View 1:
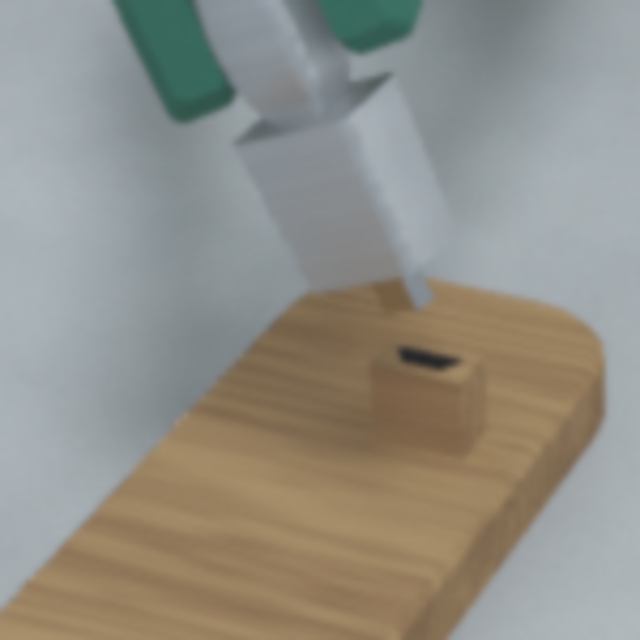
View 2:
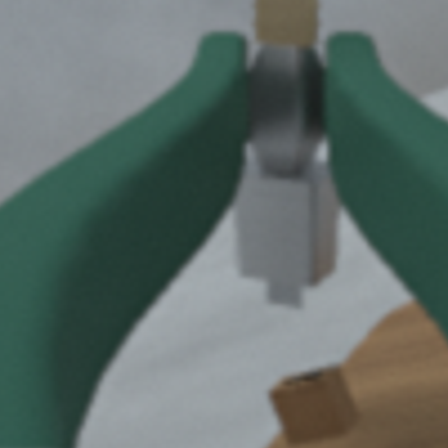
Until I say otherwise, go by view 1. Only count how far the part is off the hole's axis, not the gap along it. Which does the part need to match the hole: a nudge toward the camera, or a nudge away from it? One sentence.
It needs a nudge away from the camera.
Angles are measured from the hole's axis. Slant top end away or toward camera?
toward
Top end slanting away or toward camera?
away
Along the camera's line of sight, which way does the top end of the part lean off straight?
Away from the camera
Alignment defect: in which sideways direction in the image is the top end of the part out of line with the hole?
Left
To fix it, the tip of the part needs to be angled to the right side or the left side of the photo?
It needs to be angled to the left side.
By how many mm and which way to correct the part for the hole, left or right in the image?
2 mm right
